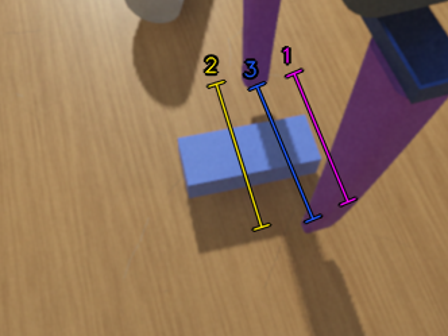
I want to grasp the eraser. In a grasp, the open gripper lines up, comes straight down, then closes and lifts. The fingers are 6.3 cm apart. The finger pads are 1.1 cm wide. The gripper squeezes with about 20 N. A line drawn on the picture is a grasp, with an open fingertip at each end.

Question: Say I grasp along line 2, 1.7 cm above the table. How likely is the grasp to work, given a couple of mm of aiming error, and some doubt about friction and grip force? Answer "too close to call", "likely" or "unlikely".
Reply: unlikely
